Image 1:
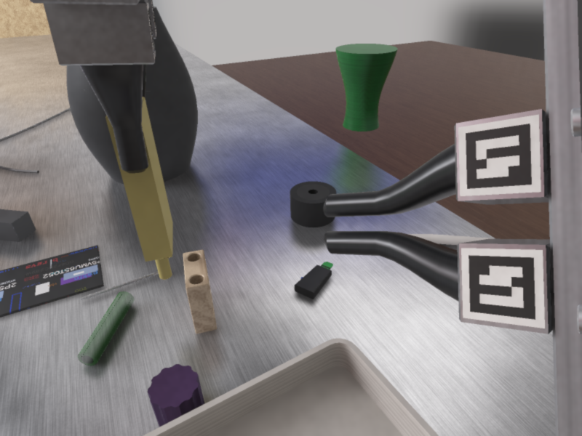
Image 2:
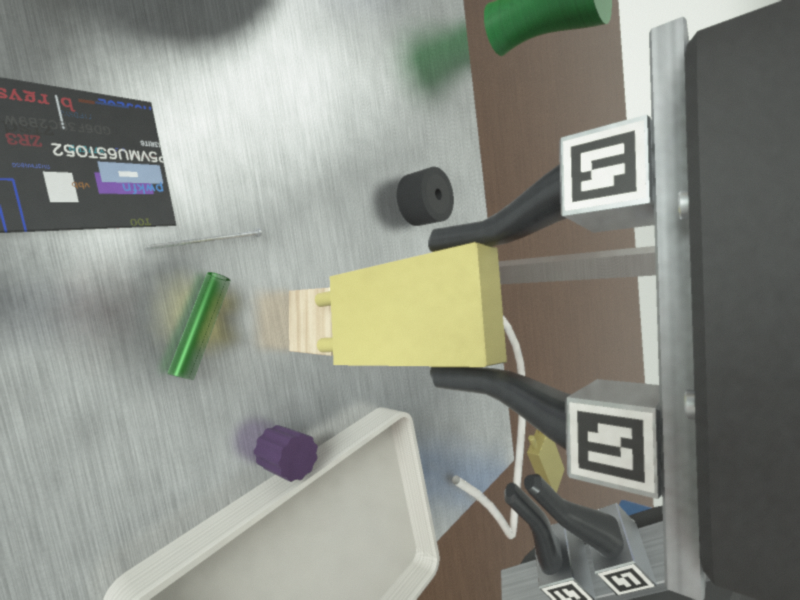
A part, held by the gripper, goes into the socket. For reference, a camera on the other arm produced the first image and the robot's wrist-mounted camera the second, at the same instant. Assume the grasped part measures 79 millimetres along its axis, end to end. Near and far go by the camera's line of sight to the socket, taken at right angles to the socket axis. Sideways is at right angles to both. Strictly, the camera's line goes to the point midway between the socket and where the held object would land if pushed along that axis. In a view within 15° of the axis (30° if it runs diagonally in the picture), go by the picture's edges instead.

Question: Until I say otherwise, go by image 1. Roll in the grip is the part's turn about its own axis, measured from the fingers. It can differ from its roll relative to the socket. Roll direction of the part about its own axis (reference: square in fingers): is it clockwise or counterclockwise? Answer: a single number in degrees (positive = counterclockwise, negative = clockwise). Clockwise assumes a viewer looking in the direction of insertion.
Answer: -1
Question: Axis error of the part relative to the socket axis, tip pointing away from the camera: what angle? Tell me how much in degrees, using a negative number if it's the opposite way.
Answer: -4
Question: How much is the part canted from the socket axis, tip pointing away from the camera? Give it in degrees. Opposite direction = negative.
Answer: -4
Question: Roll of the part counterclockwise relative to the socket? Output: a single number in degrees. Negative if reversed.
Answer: -1
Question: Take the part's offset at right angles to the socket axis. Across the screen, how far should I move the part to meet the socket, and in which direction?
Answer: 13 mm to the right
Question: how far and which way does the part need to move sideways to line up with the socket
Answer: 13 mm right
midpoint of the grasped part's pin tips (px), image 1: [166, 266]
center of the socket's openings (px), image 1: [195, 267]
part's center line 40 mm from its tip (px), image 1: [148, 192]
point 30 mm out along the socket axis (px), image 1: [185, 217]
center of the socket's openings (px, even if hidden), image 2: [339, 321]
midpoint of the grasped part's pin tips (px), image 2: [320, 322]
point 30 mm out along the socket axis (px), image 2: [389, 322]
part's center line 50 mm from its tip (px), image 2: [413, 312]
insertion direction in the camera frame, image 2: [-0.74, 0.03, 0.67]
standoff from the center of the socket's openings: 4 mm
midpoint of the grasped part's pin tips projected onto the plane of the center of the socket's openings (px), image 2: [314, 322]
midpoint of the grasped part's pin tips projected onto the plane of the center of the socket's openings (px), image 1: [168, 272]
